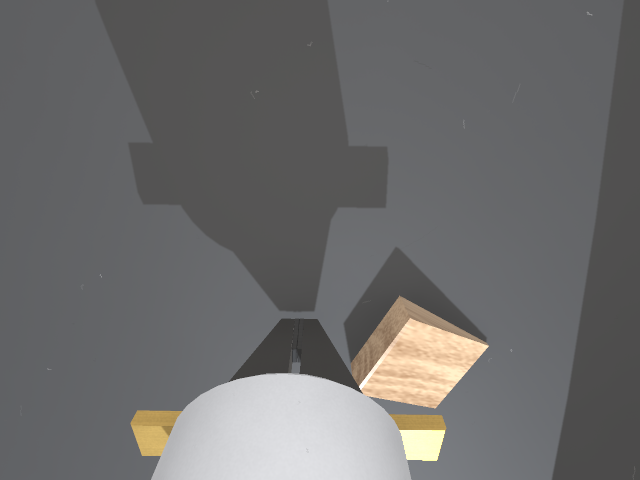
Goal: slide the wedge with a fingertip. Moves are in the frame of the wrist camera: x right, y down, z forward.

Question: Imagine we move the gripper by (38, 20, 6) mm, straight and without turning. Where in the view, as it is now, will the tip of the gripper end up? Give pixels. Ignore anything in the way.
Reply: (368, 357)

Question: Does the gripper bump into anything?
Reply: Yes

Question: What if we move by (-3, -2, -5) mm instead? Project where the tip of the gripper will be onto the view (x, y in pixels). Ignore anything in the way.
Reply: (293, 322)
